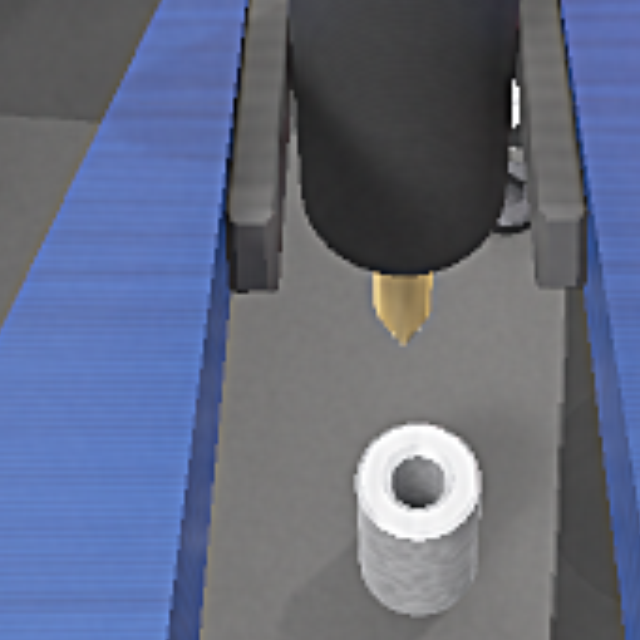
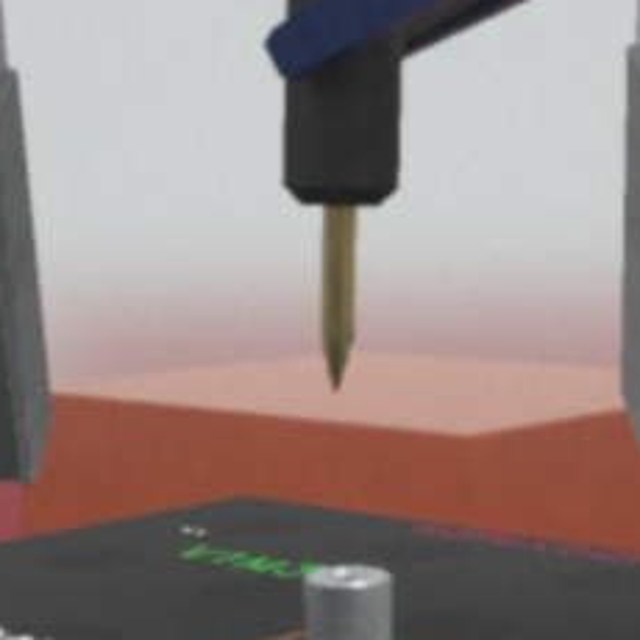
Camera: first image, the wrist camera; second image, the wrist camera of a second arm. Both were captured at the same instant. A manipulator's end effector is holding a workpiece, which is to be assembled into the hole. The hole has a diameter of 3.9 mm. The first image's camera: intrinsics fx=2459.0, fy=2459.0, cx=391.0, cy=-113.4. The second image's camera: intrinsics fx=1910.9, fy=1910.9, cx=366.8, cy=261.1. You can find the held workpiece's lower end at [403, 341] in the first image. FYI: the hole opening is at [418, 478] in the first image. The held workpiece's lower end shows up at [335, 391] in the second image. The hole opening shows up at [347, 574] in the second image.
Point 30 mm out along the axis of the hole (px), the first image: [416, 268]
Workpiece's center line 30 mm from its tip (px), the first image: [403, 102]
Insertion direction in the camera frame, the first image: [0.01, 0.62, 0.79]
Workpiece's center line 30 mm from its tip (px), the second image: [342, 96]
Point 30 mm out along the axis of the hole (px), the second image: [344, 282]
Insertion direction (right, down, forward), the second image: [0.01, 1.00, 0.04]
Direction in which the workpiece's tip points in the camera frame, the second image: [-0.02, 1.00, 0.04]
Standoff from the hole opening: 18.9 mm
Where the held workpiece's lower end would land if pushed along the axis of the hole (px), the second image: [337, 575]
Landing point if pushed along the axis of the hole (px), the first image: [405, 466]

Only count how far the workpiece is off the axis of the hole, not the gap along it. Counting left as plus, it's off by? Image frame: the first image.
0.9 mm

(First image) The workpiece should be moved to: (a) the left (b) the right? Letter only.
b

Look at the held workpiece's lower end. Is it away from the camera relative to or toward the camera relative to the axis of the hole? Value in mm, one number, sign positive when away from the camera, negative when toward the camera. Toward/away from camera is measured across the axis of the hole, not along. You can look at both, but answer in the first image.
0.9

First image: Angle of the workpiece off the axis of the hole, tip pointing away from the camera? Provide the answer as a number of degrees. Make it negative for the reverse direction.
2

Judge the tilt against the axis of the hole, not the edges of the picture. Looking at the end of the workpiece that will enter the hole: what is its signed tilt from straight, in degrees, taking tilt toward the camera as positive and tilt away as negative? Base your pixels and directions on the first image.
-2°

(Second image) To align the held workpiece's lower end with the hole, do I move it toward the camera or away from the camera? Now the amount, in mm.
Away, 0.7 mm

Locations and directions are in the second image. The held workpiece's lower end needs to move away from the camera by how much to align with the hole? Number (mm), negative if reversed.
0.7
